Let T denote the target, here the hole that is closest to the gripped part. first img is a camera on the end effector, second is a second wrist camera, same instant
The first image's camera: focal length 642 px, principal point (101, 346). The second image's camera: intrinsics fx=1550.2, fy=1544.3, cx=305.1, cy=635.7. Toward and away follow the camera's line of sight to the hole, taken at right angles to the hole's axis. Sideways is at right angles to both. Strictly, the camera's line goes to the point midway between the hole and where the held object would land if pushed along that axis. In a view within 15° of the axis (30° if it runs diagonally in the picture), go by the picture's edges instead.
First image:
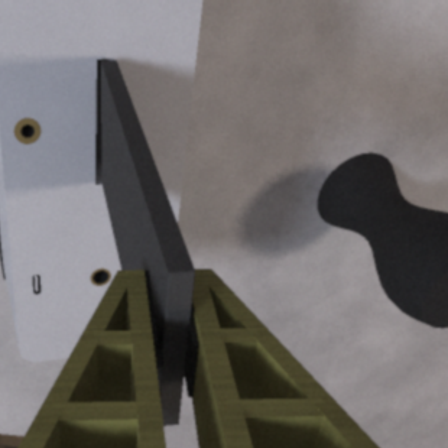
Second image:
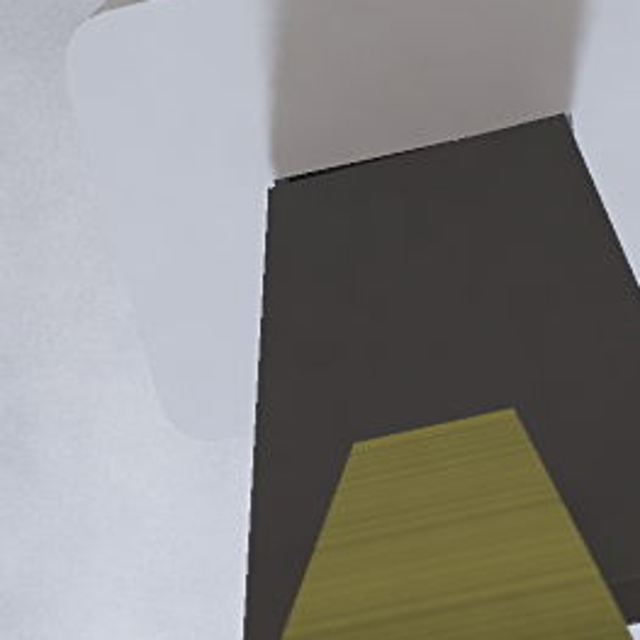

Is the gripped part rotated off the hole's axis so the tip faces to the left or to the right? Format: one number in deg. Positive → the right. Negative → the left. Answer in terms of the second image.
-2
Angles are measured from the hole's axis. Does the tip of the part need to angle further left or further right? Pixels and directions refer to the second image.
Further right
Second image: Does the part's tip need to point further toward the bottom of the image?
Yes
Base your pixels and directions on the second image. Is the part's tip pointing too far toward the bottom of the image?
No
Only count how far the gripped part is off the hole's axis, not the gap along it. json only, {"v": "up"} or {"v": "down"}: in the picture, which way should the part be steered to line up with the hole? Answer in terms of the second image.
{"v": "down"}
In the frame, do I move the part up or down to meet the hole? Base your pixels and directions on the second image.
down
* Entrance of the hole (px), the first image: (104, 125)
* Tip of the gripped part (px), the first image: (108, 126)
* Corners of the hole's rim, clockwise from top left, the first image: (96, 59), (114, 58), (110, 183), (95, 185)
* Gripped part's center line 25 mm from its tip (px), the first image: (120, 166)
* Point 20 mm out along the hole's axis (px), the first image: (120, 155)
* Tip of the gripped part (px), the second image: (417, 167)
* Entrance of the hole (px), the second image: (424, 167)
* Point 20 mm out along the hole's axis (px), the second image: (430, 208)
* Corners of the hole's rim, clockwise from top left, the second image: (273, 180), (571, 113), (577, 154), (282, 218)
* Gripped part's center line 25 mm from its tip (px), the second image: (430, 243)
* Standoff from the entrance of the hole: 2.8 mm
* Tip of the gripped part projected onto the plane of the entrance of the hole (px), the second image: (416, 162)
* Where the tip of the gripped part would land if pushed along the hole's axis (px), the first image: (106, 122)
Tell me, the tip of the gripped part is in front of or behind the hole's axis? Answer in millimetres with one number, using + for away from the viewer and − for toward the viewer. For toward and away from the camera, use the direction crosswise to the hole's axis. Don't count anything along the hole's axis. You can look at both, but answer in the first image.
-0.3
